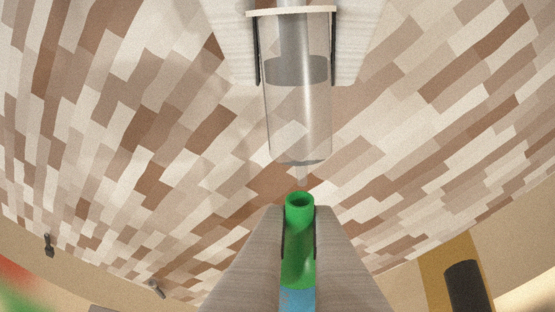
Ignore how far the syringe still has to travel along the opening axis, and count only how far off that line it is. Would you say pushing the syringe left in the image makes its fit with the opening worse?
No

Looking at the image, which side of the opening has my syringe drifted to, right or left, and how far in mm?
Right, 0.8 mm

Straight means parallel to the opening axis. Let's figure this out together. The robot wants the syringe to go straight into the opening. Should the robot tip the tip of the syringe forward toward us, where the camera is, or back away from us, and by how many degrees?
Back away from us, 5 degrees.

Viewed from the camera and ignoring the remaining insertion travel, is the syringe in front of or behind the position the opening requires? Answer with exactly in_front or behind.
behind

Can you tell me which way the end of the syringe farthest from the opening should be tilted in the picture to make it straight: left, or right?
Right

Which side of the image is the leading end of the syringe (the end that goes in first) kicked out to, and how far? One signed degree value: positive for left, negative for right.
-3°

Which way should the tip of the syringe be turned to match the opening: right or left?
Left
